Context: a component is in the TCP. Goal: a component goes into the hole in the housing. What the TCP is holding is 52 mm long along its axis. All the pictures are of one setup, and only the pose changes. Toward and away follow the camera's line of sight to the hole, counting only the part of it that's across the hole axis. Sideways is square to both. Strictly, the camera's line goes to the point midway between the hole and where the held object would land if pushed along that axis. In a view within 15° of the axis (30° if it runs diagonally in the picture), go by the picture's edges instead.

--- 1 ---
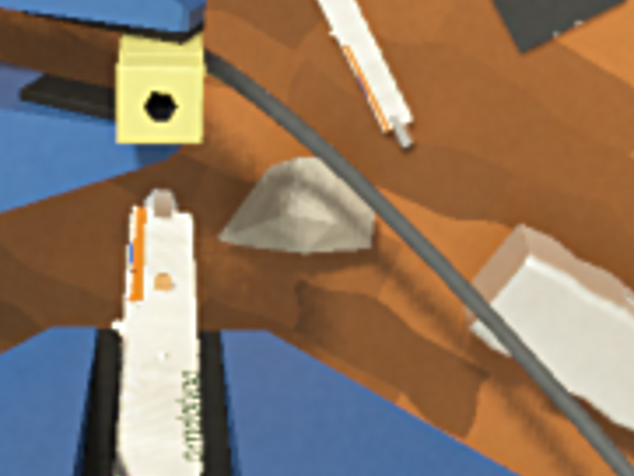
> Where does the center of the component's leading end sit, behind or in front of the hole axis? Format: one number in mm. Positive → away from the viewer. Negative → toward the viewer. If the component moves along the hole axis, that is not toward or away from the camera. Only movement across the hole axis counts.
2.8
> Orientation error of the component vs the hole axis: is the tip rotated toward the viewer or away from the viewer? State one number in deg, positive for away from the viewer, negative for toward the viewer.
0
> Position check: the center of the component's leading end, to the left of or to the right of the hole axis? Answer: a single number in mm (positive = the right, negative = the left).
0.3
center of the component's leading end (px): (160, 202)
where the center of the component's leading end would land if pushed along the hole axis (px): (162, 126)

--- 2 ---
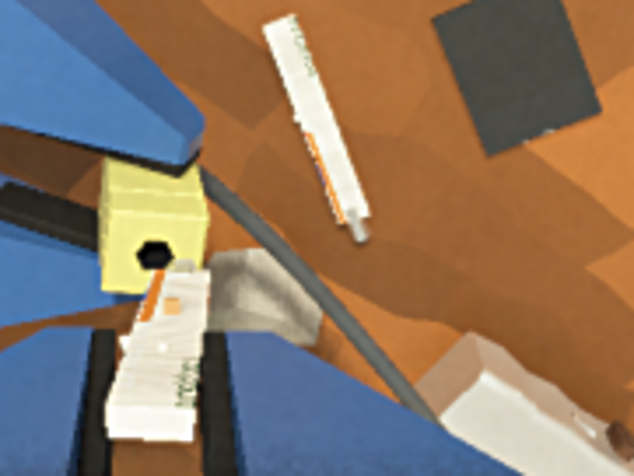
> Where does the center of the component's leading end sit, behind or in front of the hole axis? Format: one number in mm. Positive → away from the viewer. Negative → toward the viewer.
1.9
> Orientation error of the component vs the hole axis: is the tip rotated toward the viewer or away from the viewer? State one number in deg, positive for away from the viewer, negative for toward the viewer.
16
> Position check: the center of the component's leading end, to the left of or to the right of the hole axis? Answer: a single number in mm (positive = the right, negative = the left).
3.2
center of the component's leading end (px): (183, 271)
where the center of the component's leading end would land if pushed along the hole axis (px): (182, 266)

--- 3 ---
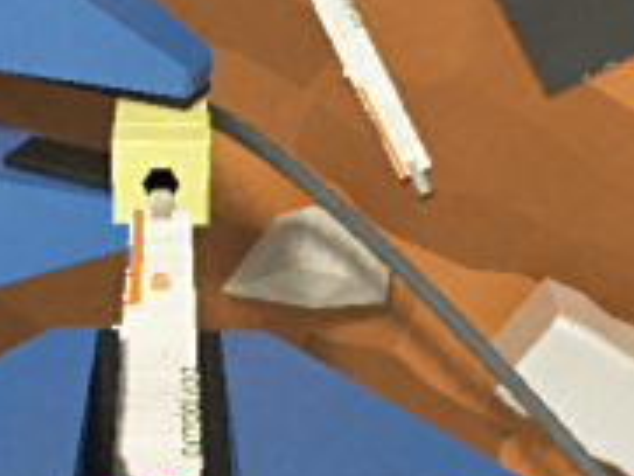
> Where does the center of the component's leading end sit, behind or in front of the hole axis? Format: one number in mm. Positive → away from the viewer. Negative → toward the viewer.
0.0
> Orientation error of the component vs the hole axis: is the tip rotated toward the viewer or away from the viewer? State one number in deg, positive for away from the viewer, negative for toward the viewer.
0
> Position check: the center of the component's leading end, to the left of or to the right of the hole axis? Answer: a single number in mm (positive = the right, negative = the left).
0.0
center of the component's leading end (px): (160, 203)
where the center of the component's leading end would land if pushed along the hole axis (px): (160, 184)

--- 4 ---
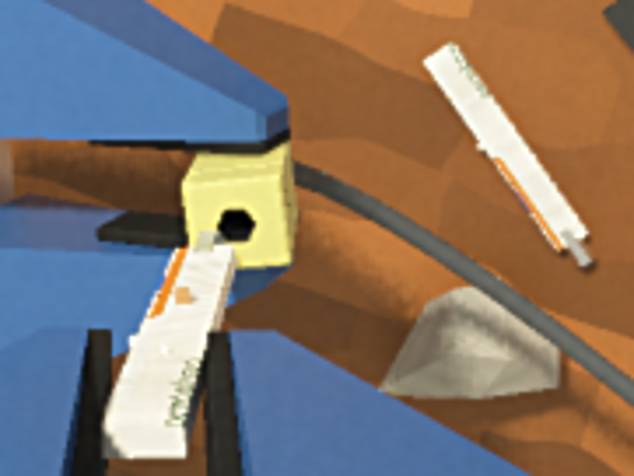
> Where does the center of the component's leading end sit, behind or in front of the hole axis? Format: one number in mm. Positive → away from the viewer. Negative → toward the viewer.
2.7
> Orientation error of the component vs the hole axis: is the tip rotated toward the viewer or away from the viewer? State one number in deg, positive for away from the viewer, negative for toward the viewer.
0
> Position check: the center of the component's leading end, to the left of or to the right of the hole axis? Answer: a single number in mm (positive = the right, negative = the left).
-2.3
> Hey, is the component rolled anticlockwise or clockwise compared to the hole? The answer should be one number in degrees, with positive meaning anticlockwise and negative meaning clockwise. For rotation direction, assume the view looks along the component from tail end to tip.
-1
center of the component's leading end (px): (210, 243)
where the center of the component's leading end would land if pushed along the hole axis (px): (211, 240)

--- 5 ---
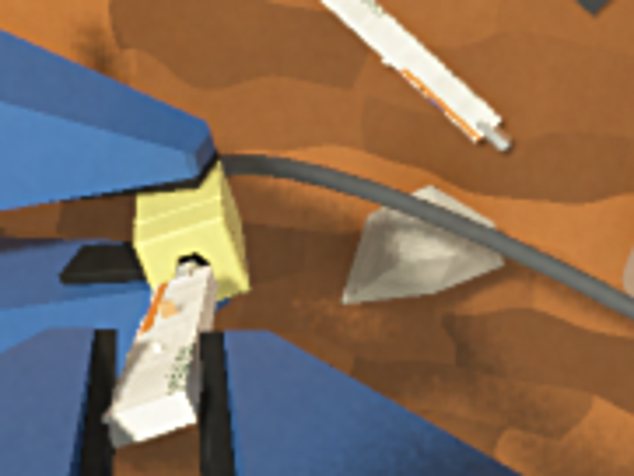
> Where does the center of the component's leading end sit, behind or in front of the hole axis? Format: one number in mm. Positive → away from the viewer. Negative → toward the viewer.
-2.9
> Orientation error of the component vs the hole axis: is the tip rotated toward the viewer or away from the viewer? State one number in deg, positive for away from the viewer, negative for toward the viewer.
15
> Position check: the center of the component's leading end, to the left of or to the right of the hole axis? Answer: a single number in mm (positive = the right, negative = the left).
-0.3
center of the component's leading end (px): (190, 275)
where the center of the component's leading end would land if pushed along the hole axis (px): (189, 248)

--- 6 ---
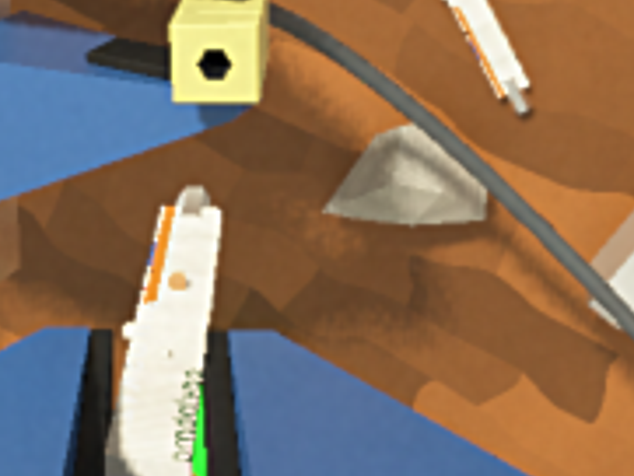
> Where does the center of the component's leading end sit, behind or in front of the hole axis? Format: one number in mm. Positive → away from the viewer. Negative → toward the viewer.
7.6
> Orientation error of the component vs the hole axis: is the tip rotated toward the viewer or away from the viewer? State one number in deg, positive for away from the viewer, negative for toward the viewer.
1
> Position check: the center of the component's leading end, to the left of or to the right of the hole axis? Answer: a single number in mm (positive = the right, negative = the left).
2.4
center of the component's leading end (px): (194, 199)
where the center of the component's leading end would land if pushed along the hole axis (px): (216, 120)

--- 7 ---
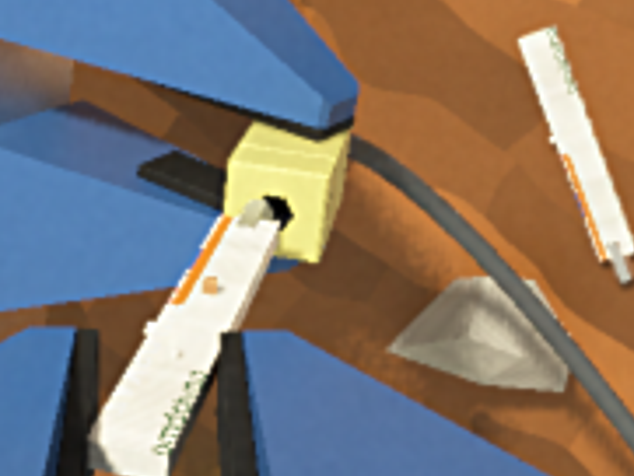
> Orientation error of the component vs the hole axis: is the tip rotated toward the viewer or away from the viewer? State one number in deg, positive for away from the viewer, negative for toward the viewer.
-2
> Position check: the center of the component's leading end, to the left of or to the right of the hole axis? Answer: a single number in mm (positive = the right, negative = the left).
-1.6
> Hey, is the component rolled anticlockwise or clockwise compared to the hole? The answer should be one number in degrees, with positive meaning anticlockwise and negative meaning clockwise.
2
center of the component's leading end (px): (258, 212)
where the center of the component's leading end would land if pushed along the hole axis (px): (259, 209)

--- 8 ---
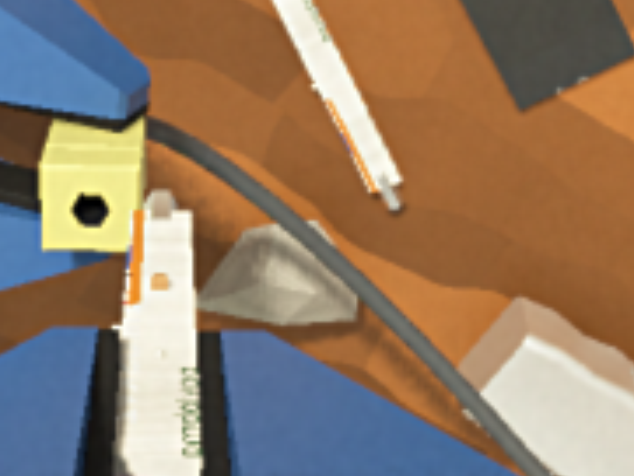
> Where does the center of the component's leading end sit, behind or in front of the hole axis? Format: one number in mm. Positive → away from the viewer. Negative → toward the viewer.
-1.9
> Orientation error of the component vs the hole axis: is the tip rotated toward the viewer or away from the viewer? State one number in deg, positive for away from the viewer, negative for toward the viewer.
0
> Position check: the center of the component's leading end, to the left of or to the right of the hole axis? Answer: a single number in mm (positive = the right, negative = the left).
8.1
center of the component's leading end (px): (160, 203)
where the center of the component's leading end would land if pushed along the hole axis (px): (160, 202)
